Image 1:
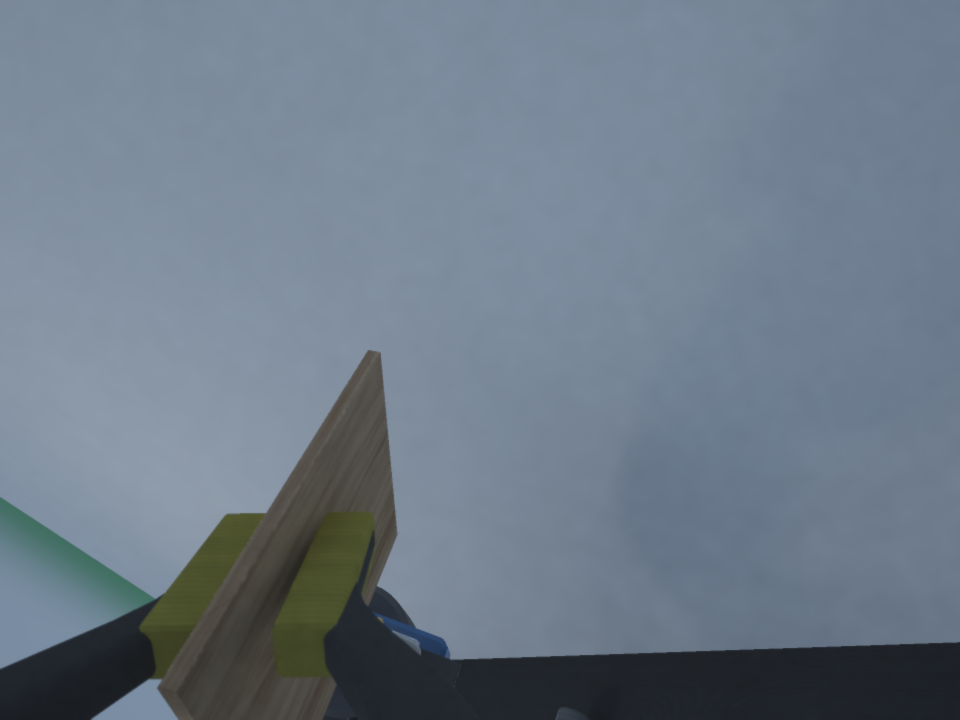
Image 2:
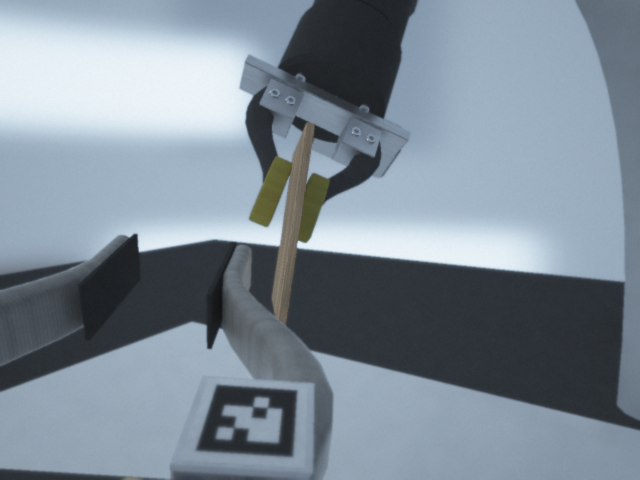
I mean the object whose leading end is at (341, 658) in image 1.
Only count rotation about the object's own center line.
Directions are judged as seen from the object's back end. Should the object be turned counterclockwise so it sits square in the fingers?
yes
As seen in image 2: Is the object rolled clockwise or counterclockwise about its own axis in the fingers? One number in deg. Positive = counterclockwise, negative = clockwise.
+14
